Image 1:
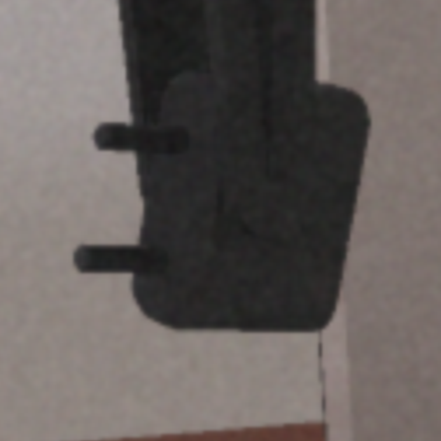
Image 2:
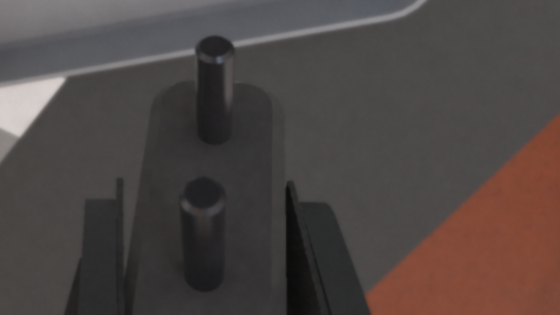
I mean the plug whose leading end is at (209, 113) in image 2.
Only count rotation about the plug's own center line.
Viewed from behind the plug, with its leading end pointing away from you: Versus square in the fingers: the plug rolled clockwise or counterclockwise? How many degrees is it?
Counterclockwise, 9.0°

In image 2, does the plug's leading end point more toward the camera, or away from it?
Toward

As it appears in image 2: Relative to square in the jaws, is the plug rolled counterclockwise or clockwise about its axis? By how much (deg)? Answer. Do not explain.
Clockwise, 9.0°

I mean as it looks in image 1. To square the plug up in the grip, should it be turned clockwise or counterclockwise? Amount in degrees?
Counterclockwise, 9.0°

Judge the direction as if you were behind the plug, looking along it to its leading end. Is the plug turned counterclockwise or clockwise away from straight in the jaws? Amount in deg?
Counterclockwise, 9.0°
